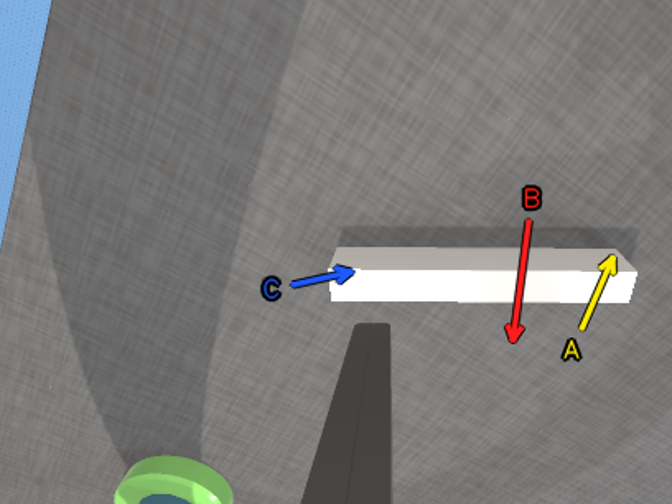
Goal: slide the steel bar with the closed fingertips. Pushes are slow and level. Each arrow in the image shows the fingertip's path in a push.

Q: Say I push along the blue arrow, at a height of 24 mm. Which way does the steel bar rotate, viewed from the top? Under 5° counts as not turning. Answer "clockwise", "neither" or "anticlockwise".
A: neither
